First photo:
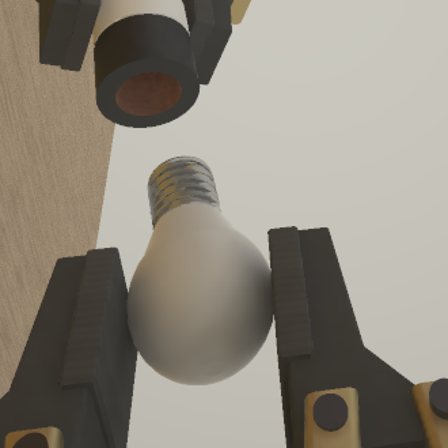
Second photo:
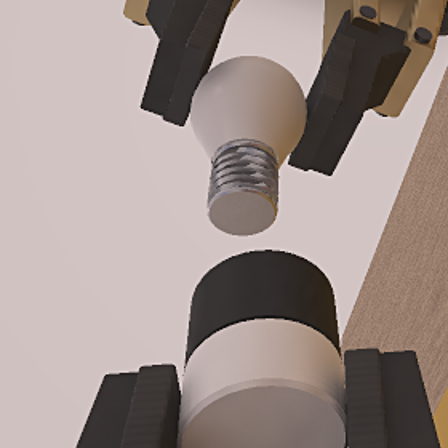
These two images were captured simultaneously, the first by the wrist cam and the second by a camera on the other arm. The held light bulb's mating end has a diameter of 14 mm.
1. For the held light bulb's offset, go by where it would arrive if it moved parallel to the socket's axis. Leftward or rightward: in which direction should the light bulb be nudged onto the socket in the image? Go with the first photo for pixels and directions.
Leftward
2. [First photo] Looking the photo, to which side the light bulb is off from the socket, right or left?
Right
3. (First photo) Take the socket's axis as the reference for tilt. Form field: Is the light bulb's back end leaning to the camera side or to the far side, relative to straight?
The back end leans 12° to the camera side.
